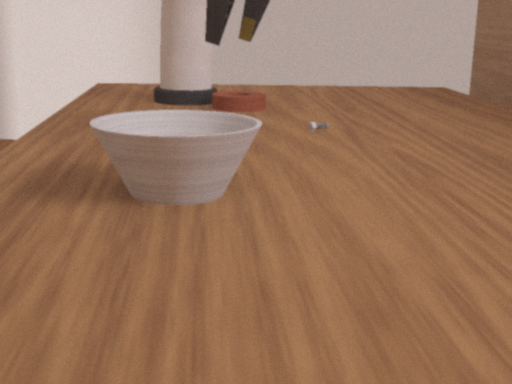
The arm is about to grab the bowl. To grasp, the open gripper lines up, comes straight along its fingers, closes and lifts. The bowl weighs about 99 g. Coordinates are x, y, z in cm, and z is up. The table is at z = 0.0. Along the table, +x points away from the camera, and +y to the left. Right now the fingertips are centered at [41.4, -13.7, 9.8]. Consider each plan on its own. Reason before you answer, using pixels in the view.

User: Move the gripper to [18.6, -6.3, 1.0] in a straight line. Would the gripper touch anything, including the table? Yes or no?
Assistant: Path of the gripper's tip: [229, 41] to [98, 193]
Height above the table: 9.8 cm to 1.0 cm
After 18.1 cm, a finger hits the bowl at [108, 144].
Answer: Yes

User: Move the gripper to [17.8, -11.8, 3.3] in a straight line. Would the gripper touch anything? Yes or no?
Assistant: Path of the gripper's tip: [229, 41] to [183, 162]
Height above the table: 9.8 cm to 3.3 cm
After 18.1 cm, a finger hits the bowl at [218, 112].
Answer: Yes
